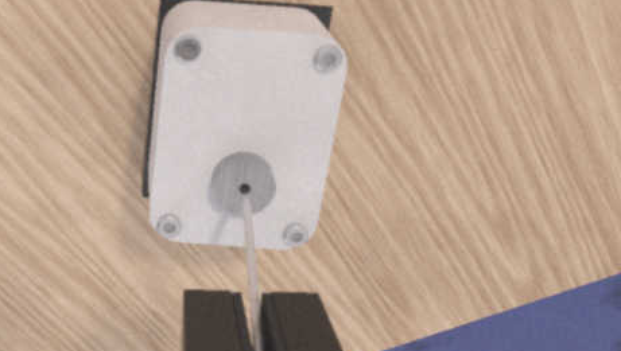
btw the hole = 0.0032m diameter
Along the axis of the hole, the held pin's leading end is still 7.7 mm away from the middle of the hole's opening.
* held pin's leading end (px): (246,197)
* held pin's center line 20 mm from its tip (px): (250,251)

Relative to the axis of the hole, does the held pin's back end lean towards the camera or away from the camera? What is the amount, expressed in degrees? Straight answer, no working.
5° away
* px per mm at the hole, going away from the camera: 3.4

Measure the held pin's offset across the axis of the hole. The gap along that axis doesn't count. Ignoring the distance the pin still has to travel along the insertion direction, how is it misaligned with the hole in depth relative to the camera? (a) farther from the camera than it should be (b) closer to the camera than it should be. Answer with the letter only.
b

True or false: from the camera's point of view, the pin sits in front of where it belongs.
True
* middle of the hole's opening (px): (244,188)
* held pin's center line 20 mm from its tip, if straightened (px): (258,242)
